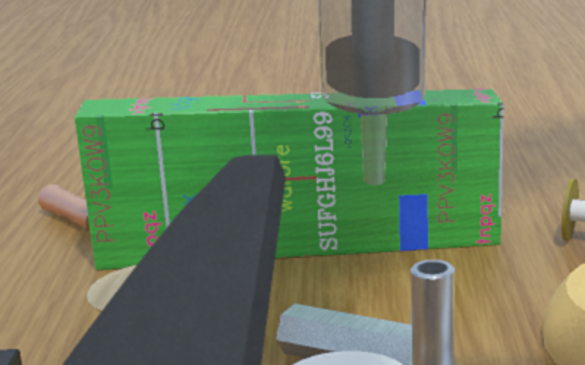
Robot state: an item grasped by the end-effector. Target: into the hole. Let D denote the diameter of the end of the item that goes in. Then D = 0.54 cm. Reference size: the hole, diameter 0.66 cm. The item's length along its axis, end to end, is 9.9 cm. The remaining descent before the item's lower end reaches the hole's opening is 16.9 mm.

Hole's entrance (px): [432, 267]
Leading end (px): [374, 180]
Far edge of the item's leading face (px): [374, 175]
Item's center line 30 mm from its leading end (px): [373, 44]
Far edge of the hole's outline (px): [432, 261]
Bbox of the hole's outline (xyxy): [416, 261, 448, 274]
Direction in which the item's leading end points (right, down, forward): [-0.08, 0.85, 0.51]
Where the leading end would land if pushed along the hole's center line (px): [376, 254]
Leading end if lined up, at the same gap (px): [432, 192]

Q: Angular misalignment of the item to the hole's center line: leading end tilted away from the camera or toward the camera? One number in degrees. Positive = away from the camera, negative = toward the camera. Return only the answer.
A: 9

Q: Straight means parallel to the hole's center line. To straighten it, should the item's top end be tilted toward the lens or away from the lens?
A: Away from the lens, 9 degrees.

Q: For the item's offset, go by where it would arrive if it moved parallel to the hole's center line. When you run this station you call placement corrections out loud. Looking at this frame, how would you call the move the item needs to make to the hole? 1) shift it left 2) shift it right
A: 2

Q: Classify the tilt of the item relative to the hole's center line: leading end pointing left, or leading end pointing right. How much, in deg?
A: Left, 1 degree

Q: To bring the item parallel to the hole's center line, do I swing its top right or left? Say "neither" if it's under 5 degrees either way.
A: neither

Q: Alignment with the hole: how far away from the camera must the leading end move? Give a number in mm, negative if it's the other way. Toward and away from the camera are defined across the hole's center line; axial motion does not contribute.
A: -7.8

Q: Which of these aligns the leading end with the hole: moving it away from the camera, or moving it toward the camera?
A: Toward
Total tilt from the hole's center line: 9 degrees
